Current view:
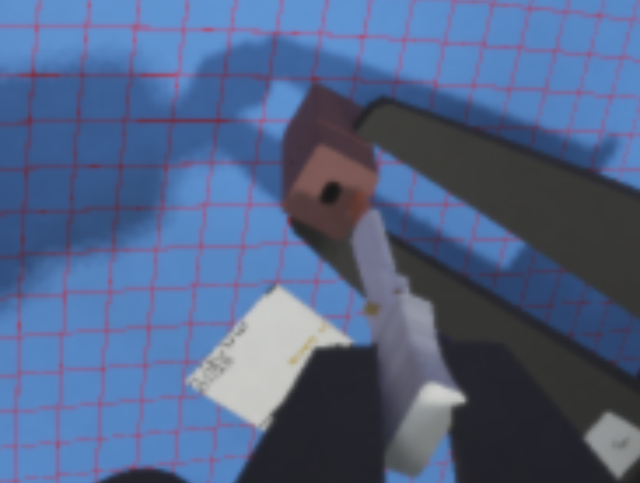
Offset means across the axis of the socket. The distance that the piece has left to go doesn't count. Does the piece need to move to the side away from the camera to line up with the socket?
No

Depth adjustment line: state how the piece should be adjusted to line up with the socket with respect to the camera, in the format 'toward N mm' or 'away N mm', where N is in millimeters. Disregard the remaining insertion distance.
toward 1.4 mm

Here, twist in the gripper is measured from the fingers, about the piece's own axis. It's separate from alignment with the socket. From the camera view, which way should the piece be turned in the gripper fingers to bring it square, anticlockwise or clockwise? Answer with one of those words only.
anticlockwise

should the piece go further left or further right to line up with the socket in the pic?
further left

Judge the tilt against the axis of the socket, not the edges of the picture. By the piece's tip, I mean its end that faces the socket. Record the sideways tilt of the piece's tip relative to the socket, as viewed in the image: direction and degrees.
Left, 2°

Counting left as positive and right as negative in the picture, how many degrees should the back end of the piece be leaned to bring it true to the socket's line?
2°

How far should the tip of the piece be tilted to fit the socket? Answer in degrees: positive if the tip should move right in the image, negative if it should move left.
+2°
